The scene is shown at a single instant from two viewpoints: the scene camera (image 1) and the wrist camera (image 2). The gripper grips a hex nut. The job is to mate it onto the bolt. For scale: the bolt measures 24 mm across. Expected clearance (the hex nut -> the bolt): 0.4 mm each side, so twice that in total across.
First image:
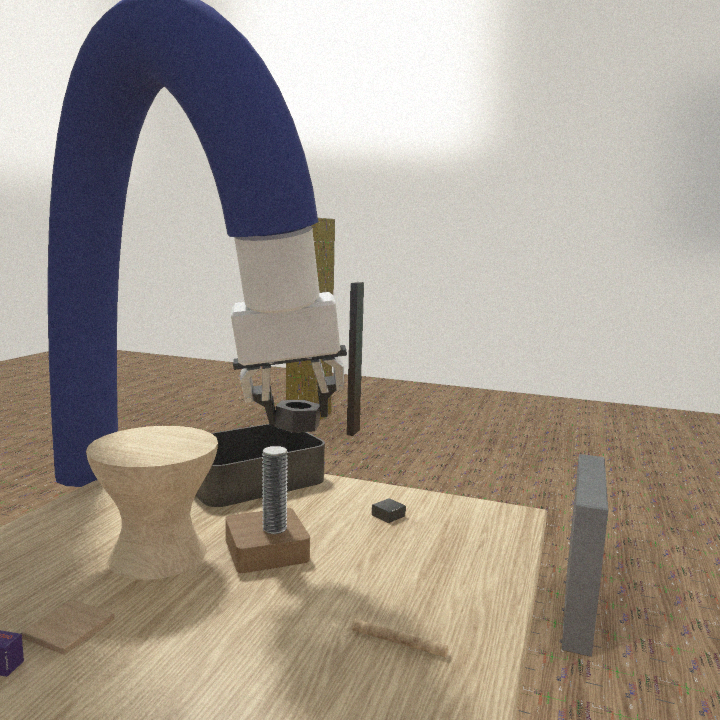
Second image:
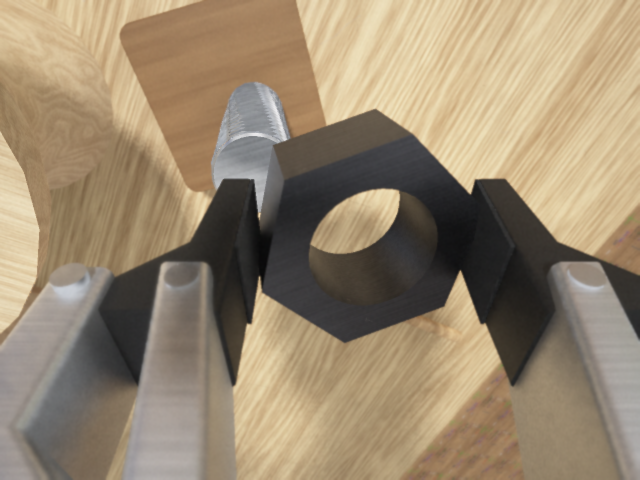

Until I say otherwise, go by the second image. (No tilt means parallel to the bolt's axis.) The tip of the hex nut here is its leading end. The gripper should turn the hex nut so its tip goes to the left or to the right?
So the tip goes to the right.

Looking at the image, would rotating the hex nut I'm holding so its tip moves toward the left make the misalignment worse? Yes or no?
Yes

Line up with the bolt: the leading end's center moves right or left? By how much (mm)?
Left, 20.6 mm

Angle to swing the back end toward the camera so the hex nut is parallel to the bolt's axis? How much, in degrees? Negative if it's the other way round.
0

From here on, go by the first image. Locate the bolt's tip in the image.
[274, 450]

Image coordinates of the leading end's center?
[297, 426]

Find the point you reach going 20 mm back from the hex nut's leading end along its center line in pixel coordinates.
[298, 405]

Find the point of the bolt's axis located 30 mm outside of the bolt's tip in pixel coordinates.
[275, 419]

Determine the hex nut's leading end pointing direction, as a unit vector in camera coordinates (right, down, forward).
[-0.08, 0.98, 0.18]

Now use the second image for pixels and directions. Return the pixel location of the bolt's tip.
[255, 175]

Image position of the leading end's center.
[347, 206]

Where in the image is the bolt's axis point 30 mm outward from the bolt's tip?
[255, 227]

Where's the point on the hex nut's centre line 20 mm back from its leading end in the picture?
[374, 250]

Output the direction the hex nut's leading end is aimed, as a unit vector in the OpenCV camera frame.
[-0.19, -0.48, 0.86]

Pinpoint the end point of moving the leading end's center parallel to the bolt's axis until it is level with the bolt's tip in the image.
[331, 170]

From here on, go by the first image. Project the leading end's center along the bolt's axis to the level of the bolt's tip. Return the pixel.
[296, 449]

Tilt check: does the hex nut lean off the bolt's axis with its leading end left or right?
Left

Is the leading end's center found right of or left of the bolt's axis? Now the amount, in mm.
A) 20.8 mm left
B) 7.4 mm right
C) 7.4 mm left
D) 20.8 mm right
D

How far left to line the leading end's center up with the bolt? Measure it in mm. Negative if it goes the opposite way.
+20.8
